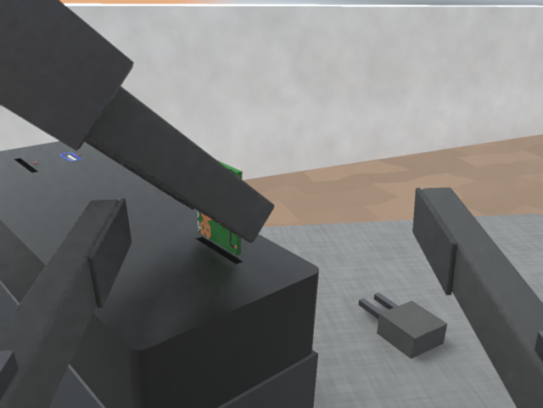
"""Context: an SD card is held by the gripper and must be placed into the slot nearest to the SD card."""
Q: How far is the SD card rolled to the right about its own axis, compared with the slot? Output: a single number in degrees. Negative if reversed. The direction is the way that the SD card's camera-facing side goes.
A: 0

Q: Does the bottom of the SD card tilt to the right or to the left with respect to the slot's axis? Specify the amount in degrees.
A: 0°
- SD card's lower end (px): [218, 243]
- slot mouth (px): [218, 249]
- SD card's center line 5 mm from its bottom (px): [218, 231]
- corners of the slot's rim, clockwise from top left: [195, 238], [203, 236], [243, 261], [236, 264]
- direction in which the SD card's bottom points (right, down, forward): [-0.04, 0.92, 0.40]
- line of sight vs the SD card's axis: 63°
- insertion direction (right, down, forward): [-0.04, 0.92, 0.39]
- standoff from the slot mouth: 2.5 mm
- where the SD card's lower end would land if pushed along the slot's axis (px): [218, 248]
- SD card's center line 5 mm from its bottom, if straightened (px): [218, 231]
